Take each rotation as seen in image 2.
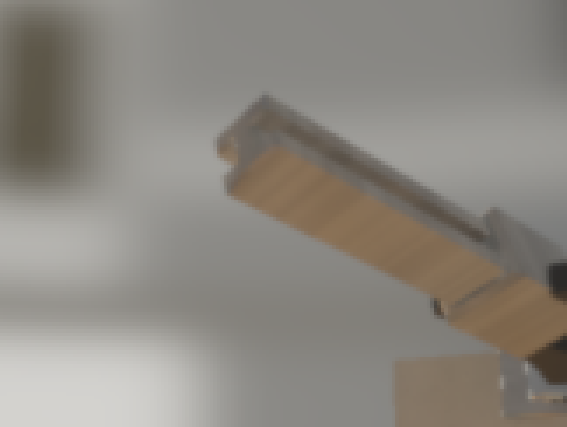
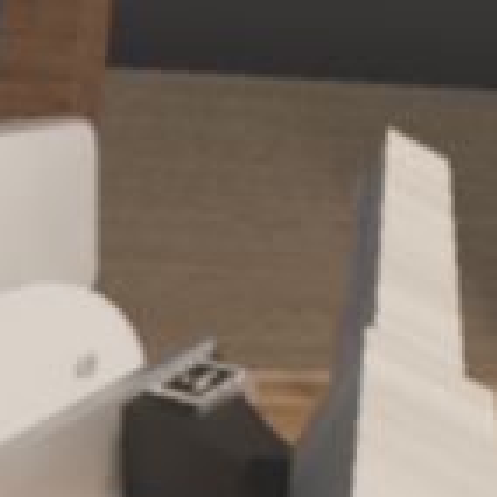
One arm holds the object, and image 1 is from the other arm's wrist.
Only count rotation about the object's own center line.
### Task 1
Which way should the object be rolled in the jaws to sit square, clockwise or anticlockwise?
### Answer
anticlockwise
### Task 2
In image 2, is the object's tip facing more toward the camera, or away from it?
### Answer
away
